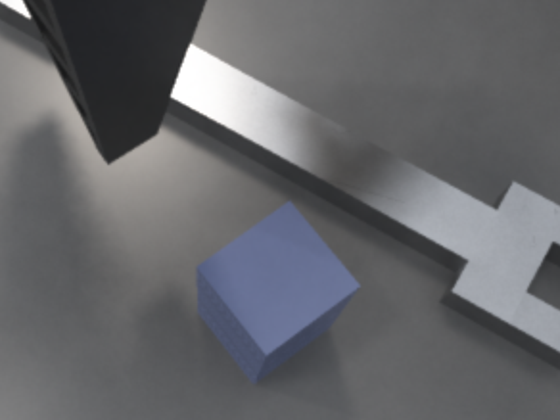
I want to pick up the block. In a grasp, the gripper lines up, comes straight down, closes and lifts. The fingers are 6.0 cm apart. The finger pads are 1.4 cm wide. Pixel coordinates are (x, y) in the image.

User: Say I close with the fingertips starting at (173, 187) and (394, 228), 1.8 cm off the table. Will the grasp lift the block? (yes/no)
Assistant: no
